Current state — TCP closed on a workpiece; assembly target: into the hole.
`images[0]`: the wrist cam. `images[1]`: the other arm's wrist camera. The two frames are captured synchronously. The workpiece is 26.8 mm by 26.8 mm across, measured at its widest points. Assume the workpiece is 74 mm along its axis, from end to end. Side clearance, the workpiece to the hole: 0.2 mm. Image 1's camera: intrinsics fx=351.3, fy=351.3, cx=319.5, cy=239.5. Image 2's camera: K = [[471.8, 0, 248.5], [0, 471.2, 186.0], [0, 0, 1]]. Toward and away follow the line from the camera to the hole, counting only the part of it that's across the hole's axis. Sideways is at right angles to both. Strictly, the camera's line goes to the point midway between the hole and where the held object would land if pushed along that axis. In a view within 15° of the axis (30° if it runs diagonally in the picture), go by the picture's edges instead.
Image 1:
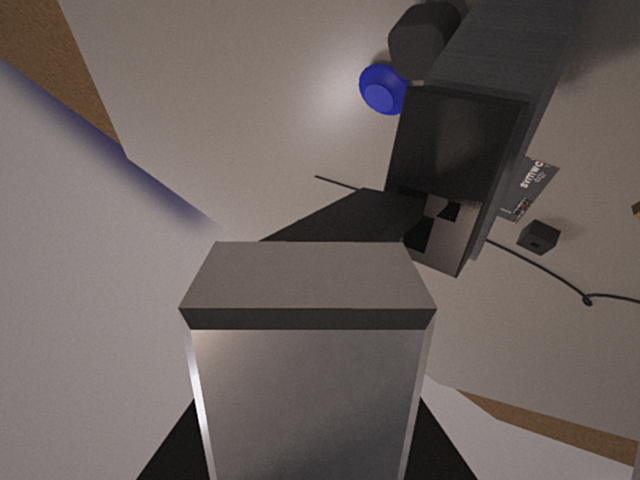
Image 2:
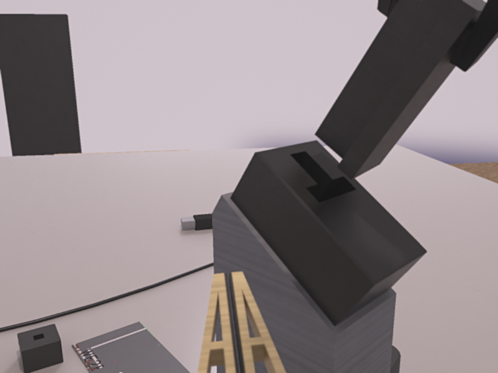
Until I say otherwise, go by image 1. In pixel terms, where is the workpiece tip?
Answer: (389, 223)
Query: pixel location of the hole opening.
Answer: (420, 222)
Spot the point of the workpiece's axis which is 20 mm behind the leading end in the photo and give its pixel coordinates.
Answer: (367, 239)
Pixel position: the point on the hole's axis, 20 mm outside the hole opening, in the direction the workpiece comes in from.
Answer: (403, 238)
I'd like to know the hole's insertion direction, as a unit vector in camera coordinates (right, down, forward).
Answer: [0.55, -0.35, 0.76]
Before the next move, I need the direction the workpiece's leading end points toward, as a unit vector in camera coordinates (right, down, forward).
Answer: [0.55, -0.35, 0.76]
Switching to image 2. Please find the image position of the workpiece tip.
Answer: (343, 151)
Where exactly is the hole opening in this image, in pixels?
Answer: (317, 173)
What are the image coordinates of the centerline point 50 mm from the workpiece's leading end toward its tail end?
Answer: (412, 50)
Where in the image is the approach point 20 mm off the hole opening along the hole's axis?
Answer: (341, 138)
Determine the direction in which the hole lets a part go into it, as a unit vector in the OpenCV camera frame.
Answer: [-0.39, 0.70, 0.60]
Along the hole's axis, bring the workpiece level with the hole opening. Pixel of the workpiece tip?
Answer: (330, 169)
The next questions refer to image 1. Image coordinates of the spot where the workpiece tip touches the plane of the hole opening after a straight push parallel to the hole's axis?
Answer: (398, 215)
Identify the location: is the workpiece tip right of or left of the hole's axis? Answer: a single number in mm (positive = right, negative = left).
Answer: -10
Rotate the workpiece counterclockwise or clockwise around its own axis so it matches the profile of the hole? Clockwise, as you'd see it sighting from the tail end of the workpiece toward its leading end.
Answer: Clockwise
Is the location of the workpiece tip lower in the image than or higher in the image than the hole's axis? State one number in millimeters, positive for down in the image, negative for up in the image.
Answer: -1
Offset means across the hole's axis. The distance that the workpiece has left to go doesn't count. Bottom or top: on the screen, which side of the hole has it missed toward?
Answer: top
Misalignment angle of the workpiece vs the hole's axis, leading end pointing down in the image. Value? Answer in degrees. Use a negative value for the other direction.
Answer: 0
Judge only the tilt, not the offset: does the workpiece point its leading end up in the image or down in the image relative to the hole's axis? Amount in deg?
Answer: 0°
